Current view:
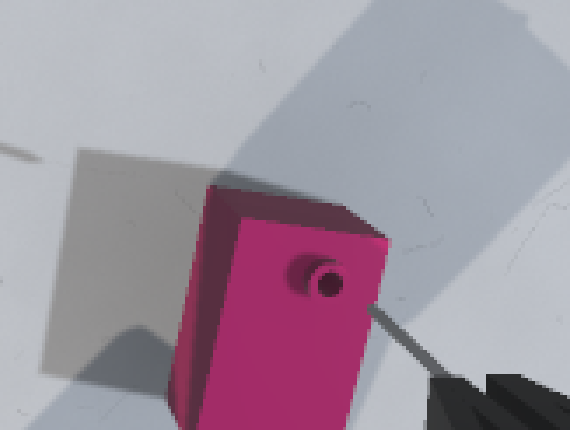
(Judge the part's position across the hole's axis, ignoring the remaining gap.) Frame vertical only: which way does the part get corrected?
Toward the bottom
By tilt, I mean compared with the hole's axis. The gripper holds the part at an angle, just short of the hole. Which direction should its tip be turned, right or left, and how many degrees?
Left, 6 degrees
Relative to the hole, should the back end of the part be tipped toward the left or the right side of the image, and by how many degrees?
Toward the right side, 6 degrees
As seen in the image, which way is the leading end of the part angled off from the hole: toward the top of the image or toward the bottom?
bottom
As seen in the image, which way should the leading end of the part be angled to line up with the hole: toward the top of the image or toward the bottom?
top
